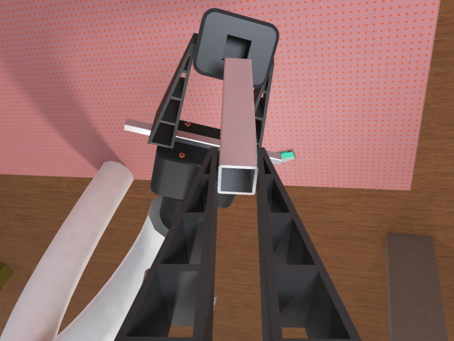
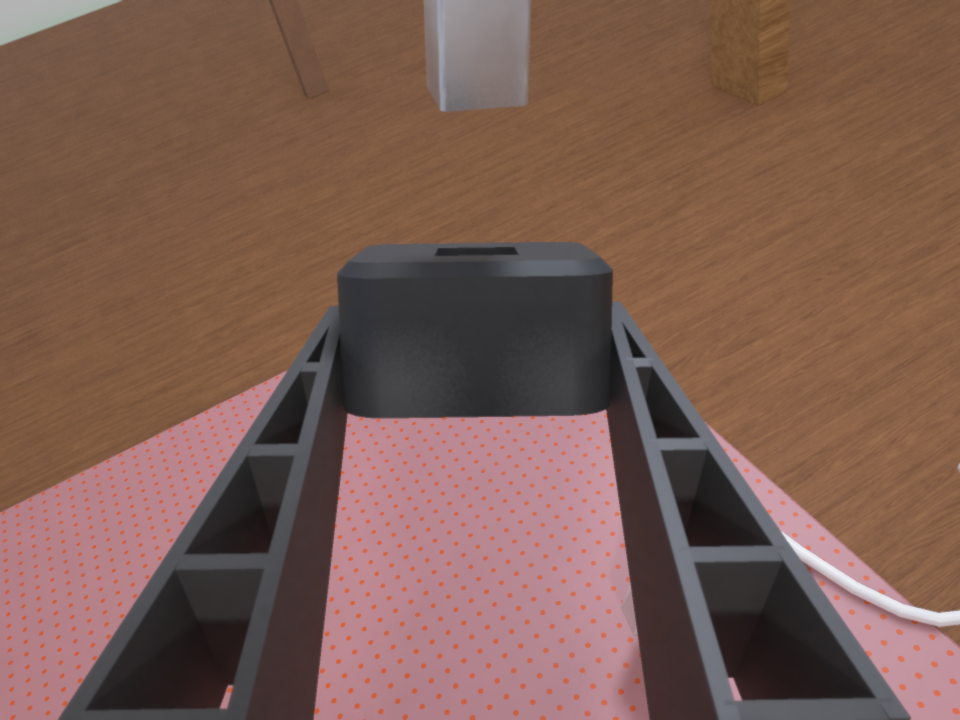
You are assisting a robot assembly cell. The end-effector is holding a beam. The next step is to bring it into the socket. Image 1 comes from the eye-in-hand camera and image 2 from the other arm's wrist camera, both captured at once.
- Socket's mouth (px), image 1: (236, 50)
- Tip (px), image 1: (237, 71)
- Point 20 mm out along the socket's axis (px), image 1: (239, 51)
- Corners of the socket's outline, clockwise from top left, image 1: (227, 34), (251, 40), (245, 66), (221, 59)
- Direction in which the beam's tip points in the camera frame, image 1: [0.02, -0.66, 0.75]
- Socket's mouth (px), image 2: (476, 251)
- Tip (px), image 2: (475, 94)
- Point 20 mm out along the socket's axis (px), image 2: (474, 144)
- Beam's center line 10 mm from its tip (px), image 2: (475, 34)
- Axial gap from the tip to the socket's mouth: 28.0 mm
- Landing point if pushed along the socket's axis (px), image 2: (478, 256)
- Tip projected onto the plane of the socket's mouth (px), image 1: (232, 66)
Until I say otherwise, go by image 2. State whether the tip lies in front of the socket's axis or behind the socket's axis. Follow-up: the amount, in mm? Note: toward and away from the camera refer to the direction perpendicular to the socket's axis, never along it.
In front, 10.1 mm
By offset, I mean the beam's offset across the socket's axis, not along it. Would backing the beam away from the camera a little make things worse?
No
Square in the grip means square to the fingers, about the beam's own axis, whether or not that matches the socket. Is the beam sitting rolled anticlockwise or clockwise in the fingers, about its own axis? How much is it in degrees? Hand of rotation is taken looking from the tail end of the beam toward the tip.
Clockwise, 4°
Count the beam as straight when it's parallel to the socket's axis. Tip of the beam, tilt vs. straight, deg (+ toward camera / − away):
-23°
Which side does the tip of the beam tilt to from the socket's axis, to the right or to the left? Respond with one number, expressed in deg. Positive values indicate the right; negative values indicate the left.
-1
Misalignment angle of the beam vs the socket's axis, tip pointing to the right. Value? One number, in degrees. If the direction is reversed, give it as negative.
-1
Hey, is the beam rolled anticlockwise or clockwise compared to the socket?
Anticlockwise
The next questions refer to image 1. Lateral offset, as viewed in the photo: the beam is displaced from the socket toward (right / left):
Left
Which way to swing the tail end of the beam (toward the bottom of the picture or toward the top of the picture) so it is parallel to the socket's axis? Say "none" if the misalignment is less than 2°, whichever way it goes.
Up
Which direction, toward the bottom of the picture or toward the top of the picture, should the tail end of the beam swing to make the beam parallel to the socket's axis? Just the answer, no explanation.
Up
